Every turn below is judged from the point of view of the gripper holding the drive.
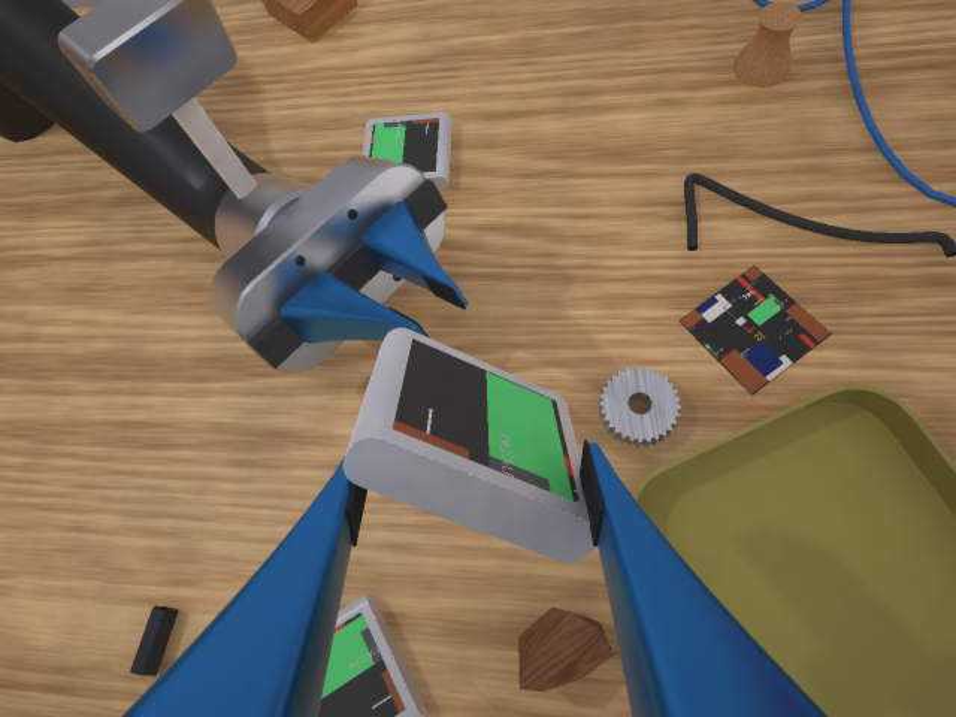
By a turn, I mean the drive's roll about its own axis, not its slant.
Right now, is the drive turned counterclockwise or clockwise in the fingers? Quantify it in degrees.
Clockwise, 26°
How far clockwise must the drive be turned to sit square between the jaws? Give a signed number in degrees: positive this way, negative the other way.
-26
